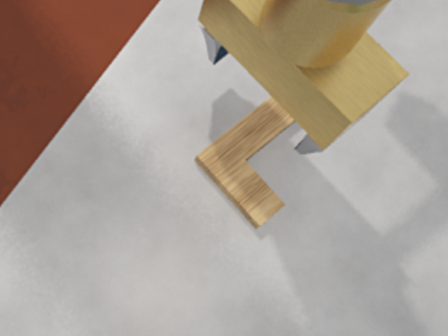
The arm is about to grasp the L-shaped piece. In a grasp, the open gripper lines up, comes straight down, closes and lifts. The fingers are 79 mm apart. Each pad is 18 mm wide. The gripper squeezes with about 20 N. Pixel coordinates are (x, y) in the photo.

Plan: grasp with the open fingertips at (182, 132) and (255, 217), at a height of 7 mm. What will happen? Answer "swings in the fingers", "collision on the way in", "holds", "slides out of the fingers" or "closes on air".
collision on the way in
